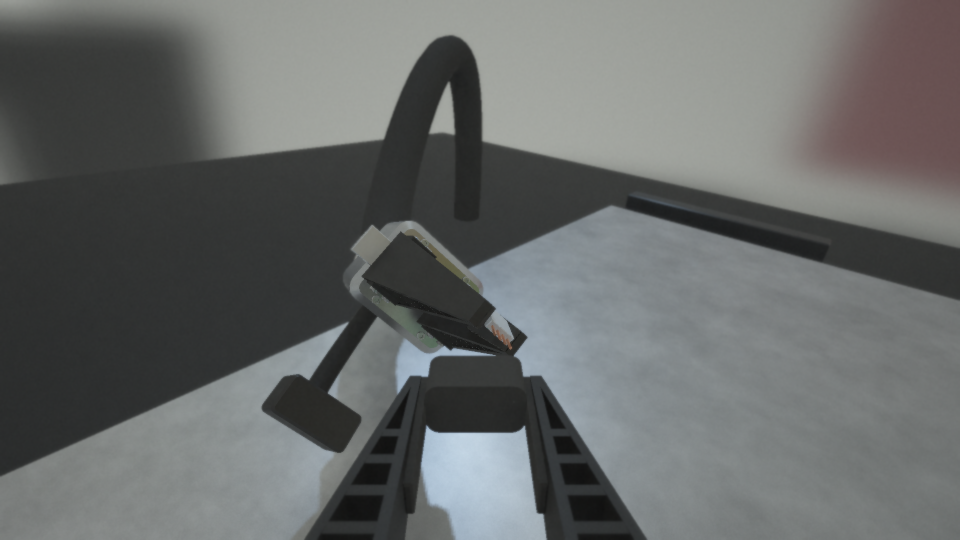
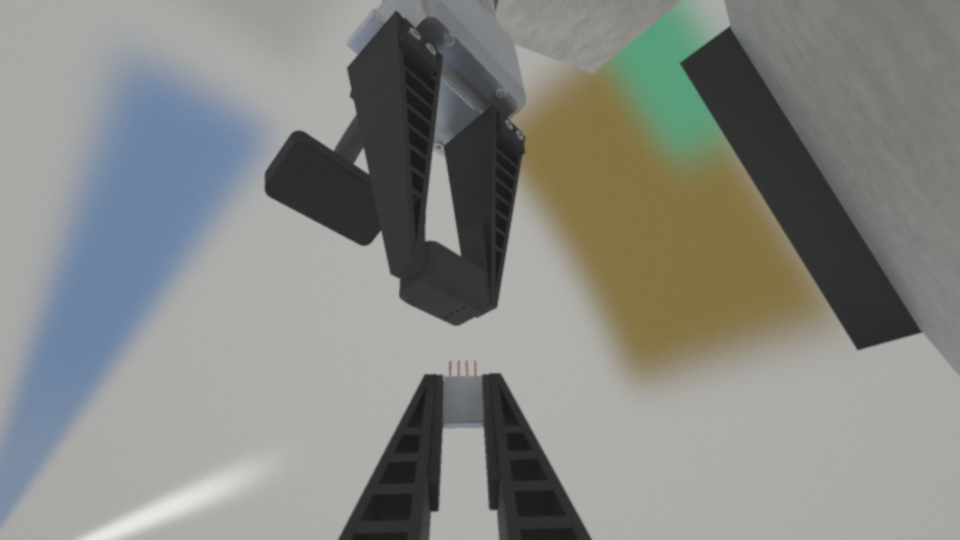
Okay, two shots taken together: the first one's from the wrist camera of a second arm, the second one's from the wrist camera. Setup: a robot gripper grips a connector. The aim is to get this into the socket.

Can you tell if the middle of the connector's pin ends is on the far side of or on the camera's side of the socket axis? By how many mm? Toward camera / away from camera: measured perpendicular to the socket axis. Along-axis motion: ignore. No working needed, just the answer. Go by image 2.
far side, 4.4 mm
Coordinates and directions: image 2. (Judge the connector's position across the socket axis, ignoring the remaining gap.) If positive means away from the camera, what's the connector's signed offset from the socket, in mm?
+4.4 mm
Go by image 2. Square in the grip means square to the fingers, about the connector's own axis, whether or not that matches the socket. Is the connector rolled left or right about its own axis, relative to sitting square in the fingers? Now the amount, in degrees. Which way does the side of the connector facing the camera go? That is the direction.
0 deg
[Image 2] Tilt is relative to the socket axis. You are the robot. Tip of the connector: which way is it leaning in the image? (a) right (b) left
a
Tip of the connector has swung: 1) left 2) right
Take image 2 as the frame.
2
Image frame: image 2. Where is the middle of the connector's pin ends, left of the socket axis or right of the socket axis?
right
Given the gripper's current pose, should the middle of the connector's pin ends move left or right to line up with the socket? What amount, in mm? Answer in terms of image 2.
left, 1.9 mm
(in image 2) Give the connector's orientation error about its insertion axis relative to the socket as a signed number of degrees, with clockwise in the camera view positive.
44°
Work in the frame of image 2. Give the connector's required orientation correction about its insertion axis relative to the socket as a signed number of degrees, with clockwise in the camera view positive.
-44°
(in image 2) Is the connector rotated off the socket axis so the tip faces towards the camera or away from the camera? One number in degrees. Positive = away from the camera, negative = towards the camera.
8
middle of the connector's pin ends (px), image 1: [502, 341]
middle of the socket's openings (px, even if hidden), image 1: [490, 373]
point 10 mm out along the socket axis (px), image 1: [489, 354]
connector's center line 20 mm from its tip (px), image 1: [493, 315]
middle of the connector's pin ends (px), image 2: [462, 361]
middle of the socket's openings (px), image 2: [454, 312]
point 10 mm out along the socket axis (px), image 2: [455, 340]
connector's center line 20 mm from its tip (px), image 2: [463, 423]
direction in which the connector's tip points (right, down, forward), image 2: [-0.03, -0.71, 0.70]
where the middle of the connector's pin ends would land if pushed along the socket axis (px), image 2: [461, 319]
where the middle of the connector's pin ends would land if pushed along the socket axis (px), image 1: [505, 369]
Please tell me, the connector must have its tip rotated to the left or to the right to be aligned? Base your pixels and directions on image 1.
To the left.
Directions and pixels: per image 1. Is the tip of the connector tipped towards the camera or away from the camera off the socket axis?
towards
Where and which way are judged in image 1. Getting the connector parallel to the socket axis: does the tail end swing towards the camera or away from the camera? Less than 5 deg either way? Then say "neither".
neither
